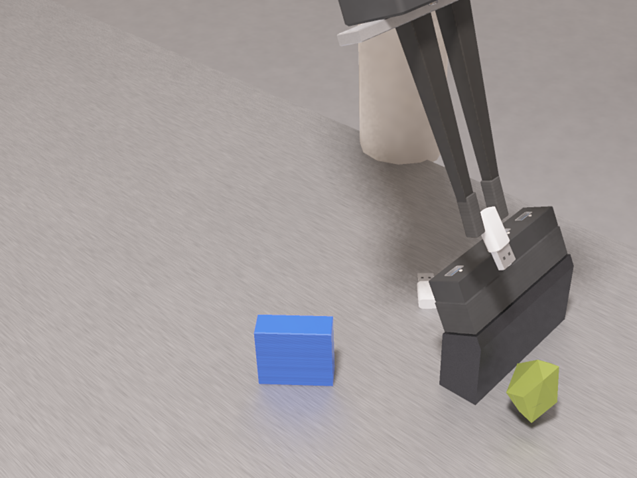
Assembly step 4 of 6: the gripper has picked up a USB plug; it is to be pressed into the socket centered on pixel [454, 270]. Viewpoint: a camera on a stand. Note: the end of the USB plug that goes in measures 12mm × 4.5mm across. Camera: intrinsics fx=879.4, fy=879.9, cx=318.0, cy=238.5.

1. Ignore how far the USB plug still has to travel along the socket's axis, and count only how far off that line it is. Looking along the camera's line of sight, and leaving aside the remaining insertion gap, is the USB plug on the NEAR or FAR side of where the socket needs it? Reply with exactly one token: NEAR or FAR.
NEAR
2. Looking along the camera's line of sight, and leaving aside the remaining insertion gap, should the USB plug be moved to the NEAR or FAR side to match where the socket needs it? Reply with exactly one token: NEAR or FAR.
FAR
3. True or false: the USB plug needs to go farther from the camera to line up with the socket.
True
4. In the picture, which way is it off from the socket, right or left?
right
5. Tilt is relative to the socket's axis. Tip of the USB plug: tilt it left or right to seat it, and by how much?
Left by 6°
